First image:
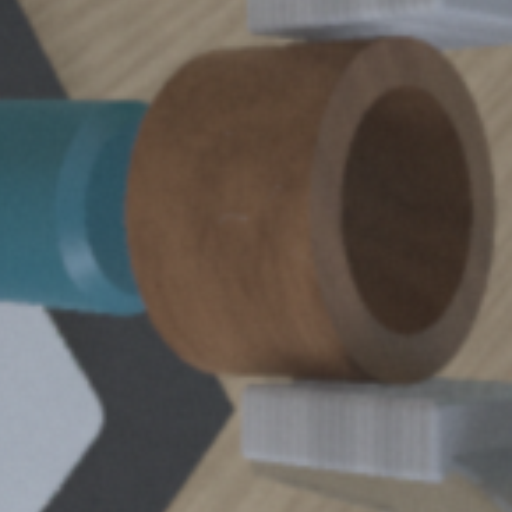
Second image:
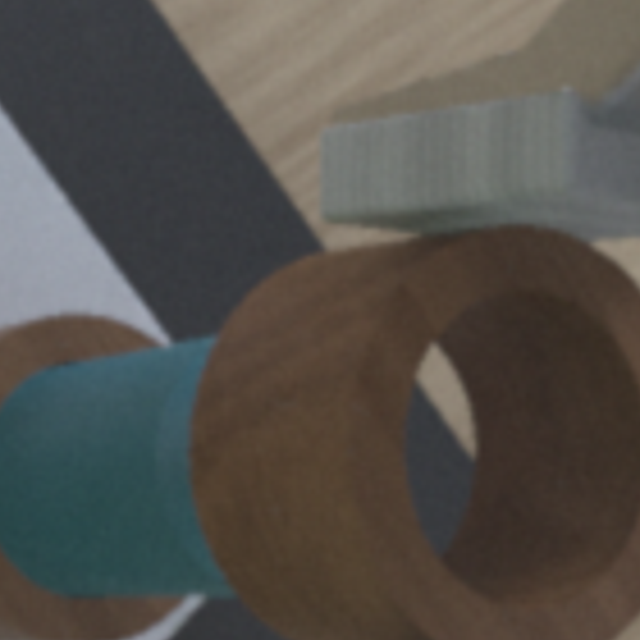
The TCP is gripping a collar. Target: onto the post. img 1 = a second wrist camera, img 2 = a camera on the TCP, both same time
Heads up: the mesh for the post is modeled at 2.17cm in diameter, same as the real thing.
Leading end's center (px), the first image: [230, 211]
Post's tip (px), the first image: [145, 207]
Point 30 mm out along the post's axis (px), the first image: [396, 219]
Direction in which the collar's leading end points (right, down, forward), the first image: [-0.83, 0.02, 0.56]
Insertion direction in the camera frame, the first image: [-0.82, -0.03, 0.57]
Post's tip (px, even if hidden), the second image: [284, 460]
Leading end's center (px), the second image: [361, 452]
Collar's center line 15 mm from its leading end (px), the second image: [484, 449]
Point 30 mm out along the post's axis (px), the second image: [526, 436]
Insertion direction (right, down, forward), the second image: [-0.62, 0.07, 0.78]
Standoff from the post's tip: 10.9 mm
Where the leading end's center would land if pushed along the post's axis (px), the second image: [281, 460]
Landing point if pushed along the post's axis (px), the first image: [146, 207]
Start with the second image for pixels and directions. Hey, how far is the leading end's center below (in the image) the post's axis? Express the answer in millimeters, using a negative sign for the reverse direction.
0.0
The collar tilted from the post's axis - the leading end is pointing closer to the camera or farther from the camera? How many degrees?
1° farther
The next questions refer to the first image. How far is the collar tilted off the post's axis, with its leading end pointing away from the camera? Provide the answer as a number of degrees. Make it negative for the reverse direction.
0
